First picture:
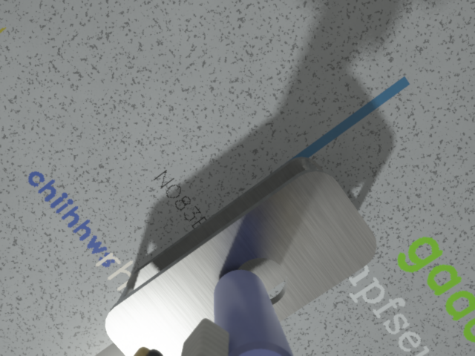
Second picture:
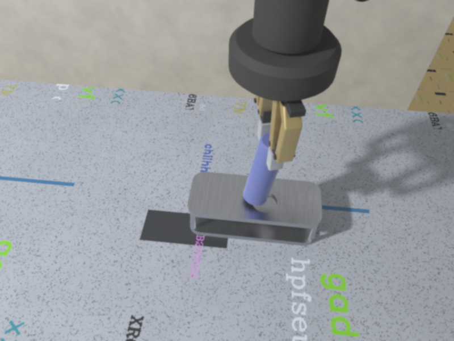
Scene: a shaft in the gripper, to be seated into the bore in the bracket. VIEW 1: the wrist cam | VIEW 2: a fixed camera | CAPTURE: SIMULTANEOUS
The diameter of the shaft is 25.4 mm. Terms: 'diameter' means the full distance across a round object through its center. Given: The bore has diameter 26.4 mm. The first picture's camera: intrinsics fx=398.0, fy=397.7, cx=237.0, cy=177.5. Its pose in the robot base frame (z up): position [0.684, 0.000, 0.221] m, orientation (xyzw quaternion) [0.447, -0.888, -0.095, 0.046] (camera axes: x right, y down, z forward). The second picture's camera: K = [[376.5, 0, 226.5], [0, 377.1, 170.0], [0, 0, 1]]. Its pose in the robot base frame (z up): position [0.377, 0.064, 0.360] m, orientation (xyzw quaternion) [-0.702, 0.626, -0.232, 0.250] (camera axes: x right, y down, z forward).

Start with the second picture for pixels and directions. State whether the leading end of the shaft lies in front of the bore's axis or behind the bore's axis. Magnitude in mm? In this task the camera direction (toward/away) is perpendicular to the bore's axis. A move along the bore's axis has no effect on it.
2 mm behind
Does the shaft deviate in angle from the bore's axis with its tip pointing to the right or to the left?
left
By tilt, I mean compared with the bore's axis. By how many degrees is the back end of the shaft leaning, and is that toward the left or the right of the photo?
8.3°, toward the right.
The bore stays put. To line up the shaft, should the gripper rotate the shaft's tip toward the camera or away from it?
Rotate the tip 5.5° away from the camera.
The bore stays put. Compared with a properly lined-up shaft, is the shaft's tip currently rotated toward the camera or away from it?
The tip is rotated 5.5° toward the camera.
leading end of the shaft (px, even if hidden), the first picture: (239, 294)
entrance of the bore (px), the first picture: (260, 283)
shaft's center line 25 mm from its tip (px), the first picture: (244, 315)
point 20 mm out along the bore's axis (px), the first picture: (262, 304)
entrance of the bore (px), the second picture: (264, 201)
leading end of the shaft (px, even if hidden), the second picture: (254, 196)
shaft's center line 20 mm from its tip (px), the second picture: (259, 184)
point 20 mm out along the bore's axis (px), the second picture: (266, 190)
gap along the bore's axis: 3 mm
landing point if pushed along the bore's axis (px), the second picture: (254, 198)
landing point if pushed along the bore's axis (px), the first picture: (239, 291)
